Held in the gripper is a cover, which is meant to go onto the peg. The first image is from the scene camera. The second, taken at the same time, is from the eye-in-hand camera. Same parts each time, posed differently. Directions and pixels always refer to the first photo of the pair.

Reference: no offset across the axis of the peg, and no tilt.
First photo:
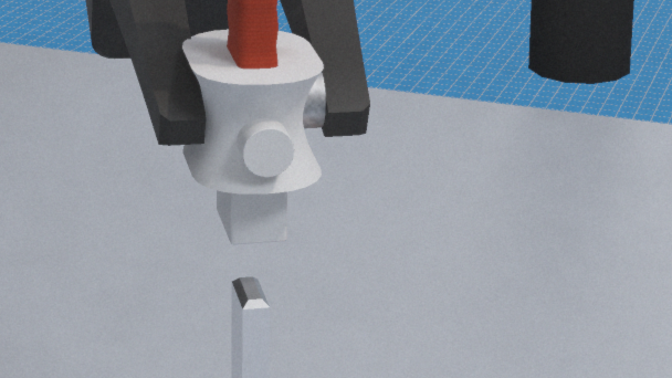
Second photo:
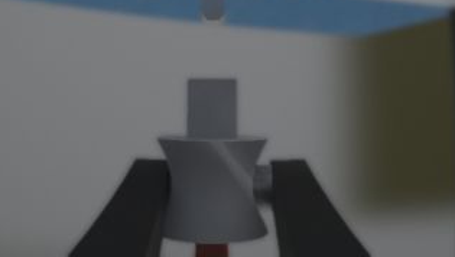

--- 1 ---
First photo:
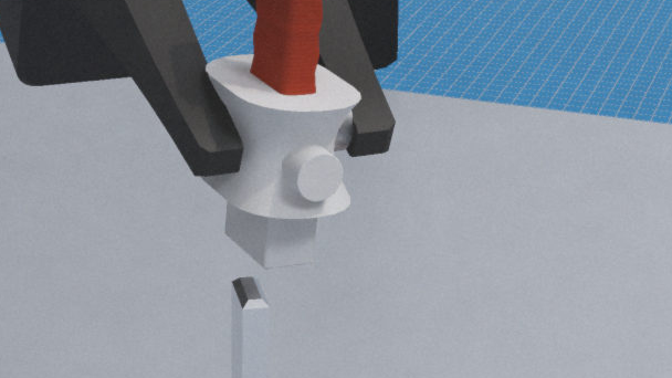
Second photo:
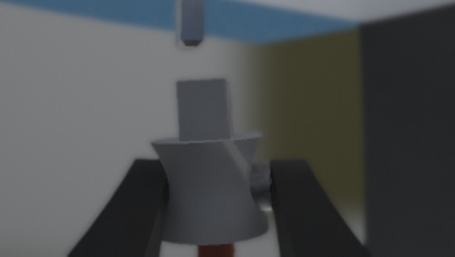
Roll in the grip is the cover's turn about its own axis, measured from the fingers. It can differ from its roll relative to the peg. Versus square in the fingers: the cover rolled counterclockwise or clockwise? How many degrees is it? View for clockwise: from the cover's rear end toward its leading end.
counterclockwise, 5 degrees

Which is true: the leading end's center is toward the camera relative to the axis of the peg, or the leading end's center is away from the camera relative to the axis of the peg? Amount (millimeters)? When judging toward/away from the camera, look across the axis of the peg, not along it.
away, 1.7 mm

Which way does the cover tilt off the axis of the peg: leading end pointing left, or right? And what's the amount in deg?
left, 4 degrees

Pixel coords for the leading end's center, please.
(268, 248)

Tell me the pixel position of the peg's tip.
(250, 288)

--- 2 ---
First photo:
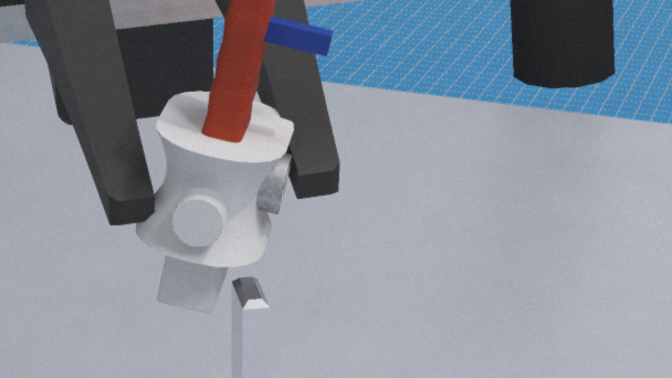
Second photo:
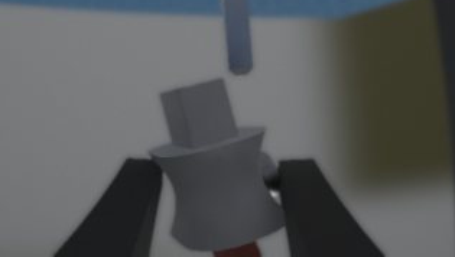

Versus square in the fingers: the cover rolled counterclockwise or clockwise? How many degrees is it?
clockwise, 20 degrees

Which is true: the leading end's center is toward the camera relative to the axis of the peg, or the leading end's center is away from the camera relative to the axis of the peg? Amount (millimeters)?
toward, 2.2 mm

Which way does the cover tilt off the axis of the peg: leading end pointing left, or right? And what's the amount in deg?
left, 11 degrees

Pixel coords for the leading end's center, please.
(191, 288)

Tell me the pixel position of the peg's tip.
(250, 288)

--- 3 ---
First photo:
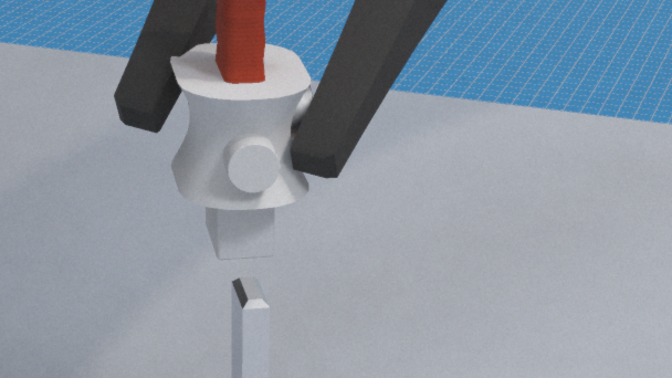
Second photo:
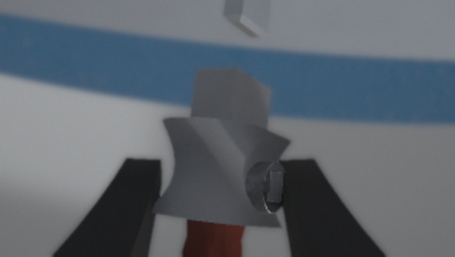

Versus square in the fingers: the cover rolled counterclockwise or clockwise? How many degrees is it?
counterclockwise, 30 degrees

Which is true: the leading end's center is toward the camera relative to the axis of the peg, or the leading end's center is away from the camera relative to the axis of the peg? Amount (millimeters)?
toward, 2.5 mm

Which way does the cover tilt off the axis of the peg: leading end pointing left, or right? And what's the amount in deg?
0 degrees

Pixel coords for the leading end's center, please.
(239, 239)

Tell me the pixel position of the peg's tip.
(250, 288)
